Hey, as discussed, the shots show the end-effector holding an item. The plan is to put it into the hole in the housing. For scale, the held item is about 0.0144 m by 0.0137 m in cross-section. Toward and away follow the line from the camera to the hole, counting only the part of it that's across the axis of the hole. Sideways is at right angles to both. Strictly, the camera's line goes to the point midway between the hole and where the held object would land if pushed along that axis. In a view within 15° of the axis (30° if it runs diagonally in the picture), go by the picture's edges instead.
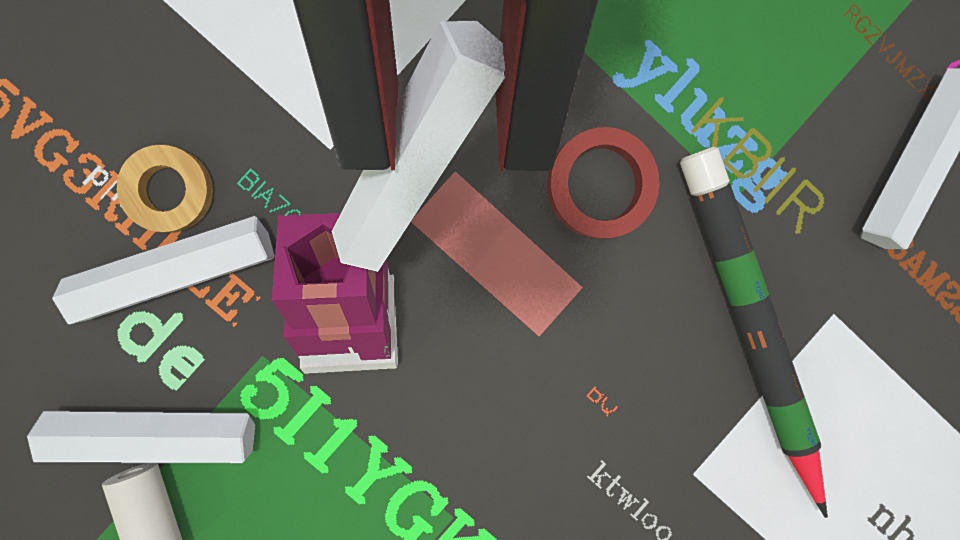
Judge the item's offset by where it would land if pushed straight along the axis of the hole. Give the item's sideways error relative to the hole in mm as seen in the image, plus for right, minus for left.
+9.1 mm
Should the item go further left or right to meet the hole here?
left
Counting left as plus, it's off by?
-9.1 mm
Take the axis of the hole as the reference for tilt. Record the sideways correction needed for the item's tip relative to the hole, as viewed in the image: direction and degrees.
Right, 28°
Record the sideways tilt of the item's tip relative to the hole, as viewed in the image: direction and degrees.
Left, 28°
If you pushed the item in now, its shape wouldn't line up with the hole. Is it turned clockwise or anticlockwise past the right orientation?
It's turned clockwise past it.
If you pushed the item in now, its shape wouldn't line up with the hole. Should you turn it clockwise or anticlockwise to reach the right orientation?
Turn it anticlockwise.
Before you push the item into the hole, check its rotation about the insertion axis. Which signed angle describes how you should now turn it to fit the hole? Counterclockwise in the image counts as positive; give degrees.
+3°
